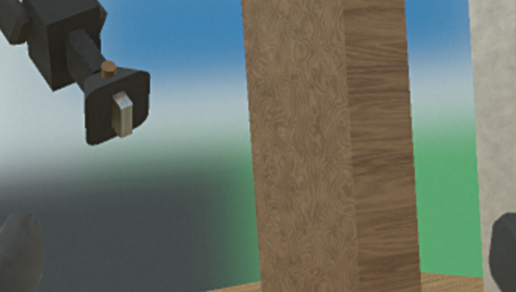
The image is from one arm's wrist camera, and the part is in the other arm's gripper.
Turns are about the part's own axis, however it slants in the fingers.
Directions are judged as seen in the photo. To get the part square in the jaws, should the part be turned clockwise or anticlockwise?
clockwise
